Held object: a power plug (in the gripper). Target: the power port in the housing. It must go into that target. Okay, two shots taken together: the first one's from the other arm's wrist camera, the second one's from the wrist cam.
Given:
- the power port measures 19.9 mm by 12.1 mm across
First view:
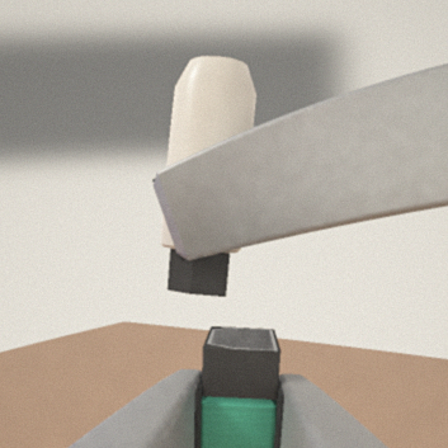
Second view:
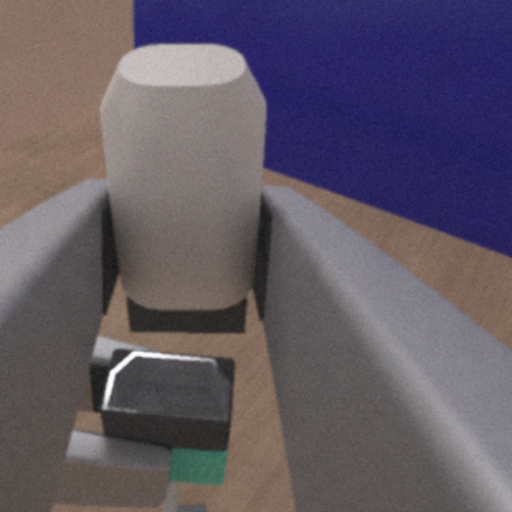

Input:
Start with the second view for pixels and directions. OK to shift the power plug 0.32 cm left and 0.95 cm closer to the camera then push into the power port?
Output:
No. Swing the power plug's back end 3° farther from the camera, pivoting on its tip. Roll it 4° clockwise, as seen from its back end. Then make that move, and guide it straight in.
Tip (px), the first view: (197, 288)
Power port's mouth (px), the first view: (242, 337)
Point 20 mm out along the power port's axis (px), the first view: (246, 239)
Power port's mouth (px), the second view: (169, 384)
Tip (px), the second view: (188, 308)
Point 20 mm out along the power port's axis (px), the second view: (168, 305)
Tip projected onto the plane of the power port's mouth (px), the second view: (187, 344)
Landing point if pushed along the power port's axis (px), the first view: (196, 333)
